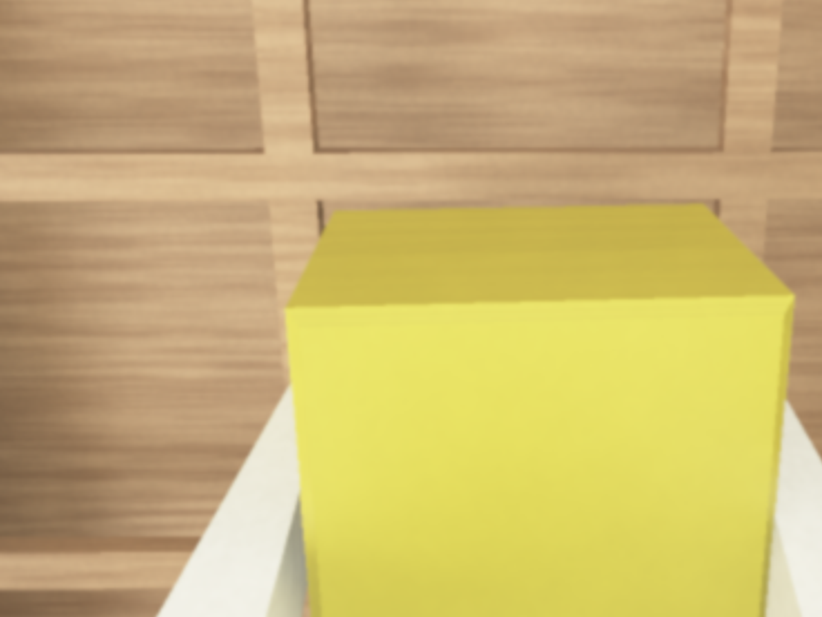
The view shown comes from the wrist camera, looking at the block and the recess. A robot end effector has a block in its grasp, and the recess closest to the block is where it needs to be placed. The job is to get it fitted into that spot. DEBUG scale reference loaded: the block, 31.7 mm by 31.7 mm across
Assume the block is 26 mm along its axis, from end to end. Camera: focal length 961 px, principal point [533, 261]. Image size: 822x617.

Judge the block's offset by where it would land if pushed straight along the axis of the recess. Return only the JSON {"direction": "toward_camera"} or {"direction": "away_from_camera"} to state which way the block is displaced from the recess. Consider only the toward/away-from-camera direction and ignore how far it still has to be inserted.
{"direction": "toward_camera"}

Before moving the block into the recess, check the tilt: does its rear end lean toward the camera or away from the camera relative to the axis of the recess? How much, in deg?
0°
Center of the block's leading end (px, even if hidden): [521, 372]
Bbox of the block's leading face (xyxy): [347, 211, 690, 521]
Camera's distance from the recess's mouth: 9.8 cm
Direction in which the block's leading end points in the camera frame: [-0.07, -0.30, 0.95]
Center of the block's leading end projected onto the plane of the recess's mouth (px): [521, 339]
